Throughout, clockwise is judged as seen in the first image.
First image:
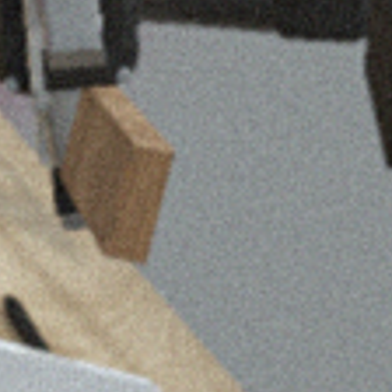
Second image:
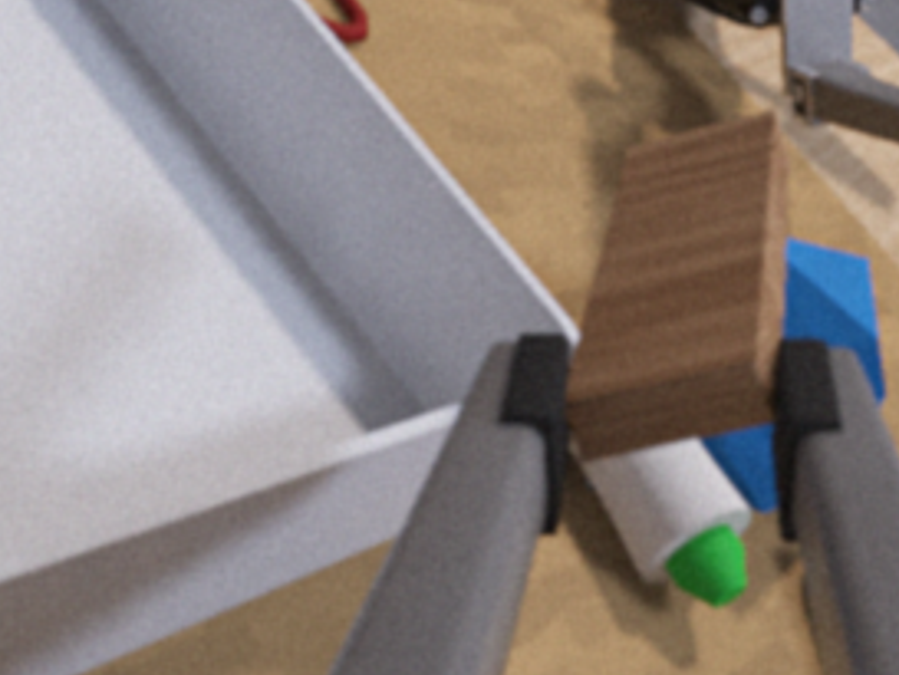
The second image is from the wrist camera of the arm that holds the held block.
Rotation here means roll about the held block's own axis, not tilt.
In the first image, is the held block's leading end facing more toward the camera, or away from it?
toward
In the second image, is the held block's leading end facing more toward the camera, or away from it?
away
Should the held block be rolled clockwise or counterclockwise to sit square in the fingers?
counterclockwise
